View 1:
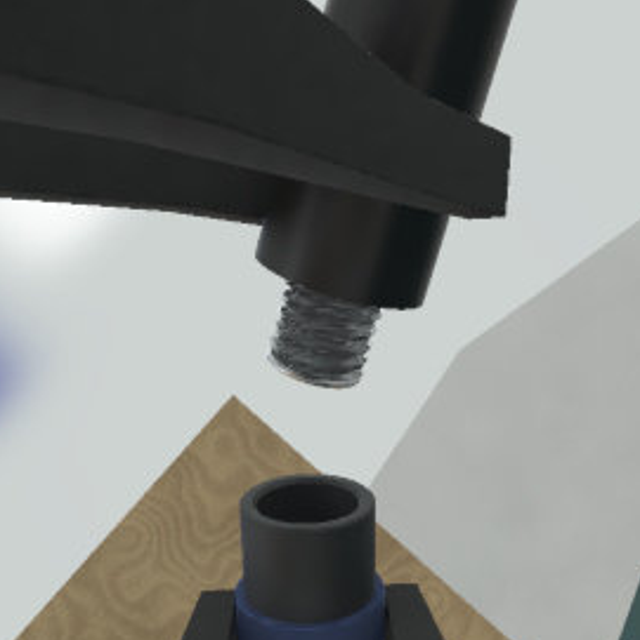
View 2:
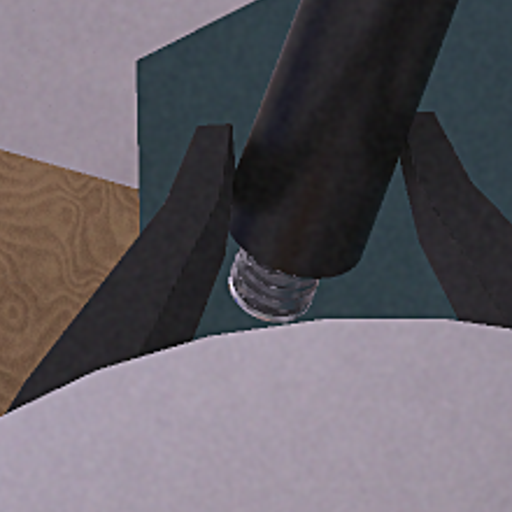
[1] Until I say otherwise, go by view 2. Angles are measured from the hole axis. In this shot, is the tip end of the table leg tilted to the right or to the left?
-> It's tilted to the left.
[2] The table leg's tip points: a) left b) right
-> a
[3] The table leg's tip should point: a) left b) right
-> b
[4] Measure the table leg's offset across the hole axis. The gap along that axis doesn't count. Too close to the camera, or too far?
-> Too far.
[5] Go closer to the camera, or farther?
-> Closer.
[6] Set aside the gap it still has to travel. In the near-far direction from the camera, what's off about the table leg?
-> It's too far from the camera.
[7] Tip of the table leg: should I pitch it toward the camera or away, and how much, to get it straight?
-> Away, 8.6°
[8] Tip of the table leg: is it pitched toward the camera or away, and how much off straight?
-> Toward, 8.6°
